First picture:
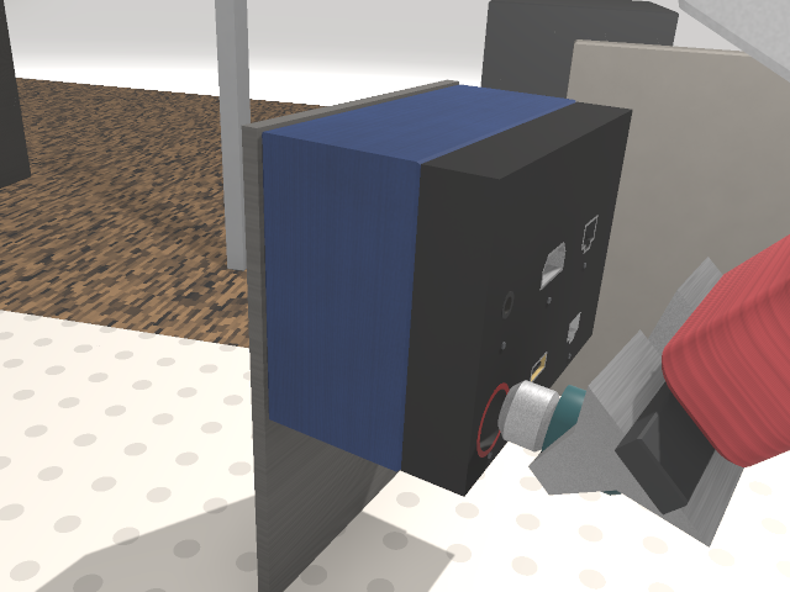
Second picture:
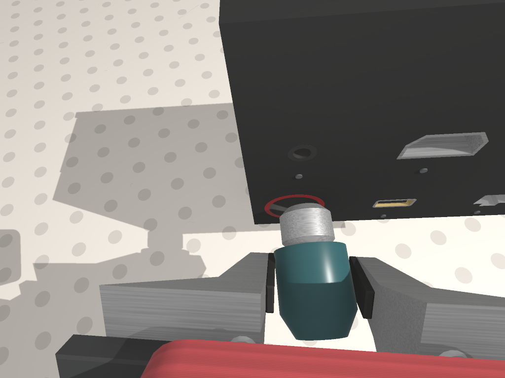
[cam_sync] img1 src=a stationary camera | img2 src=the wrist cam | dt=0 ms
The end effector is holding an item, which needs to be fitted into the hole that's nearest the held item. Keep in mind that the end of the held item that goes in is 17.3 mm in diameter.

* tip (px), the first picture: (506, 406)
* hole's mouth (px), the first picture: (493, 420)
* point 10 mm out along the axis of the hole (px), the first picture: (527, 432)
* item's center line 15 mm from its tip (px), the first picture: (558, 426)
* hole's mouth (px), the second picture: (294, 207)
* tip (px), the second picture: (303, 208)
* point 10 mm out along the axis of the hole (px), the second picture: (296, 234)
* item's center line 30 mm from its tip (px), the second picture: (316, 301)
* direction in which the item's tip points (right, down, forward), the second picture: [-0.07, -0.92, 0.38]
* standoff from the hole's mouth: 2.2 mm
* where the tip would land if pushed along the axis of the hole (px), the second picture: (303, 203)
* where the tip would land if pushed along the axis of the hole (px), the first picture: (499, 404)

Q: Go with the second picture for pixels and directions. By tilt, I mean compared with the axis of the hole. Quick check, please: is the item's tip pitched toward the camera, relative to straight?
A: Yes

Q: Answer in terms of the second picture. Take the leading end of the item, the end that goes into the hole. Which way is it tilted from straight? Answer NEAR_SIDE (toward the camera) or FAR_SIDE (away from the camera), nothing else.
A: NEAR_SIDE

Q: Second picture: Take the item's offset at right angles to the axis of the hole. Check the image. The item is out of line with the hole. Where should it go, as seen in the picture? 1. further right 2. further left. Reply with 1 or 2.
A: 2

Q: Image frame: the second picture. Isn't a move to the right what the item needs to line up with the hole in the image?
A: No

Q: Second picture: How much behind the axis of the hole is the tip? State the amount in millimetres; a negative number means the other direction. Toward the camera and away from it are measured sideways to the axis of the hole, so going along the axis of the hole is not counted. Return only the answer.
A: -3.4

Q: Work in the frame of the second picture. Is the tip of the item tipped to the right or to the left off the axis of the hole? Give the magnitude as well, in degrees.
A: left, 2 degrees

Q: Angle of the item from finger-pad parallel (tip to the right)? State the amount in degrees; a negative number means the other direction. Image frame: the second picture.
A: -7
